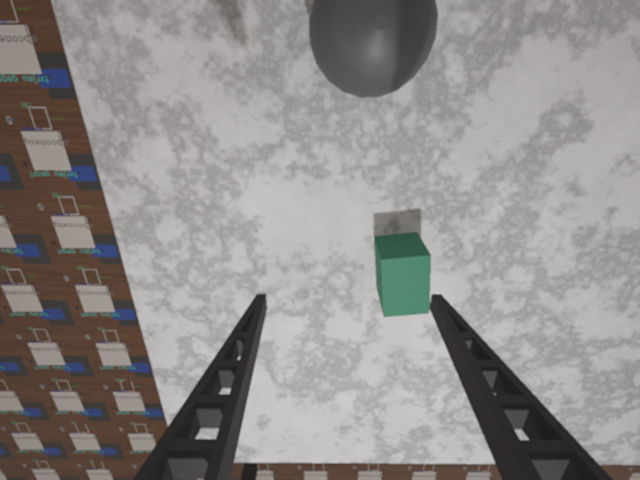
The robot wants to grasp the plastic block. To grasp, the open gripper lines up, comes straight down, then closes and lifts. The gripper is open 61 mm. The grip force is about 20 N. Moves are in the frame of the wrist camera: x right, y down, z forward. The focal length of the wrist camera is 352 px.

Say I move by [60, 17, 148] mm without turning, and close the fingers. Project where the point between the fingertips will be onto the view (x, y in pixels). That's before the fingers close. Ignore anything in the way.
[408, 290]

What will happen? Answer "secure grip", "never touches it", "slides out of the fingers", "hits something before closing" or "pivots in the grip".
secure grip
